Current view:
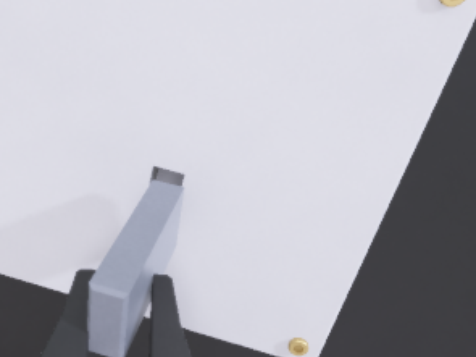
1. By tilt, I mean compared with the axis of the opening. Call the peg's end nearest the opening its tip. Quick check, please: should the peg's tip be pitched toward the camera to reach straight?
No

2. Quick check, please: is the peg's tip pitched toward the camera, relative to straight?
Yes

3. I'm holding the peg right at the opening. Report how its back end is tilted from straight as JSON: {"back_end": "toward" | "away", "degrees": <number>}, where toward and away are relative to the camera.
{"back_end": "away", "degrees": 7}

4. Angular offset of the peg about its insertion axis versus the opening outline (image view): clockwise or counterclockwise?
counterclockwise

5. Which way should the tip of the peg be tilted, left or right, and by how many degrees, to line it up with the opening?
Left, 5 degrees

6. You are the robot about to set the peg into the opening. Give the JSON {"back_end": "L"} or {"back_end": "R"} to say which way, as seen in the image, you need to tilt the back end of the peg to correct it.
{"back_end": "R"}

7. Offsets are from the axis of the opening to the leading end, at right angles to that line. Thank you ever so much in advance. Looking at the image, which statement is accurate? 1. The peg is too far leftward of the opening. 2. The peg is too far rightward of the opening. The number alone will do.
2
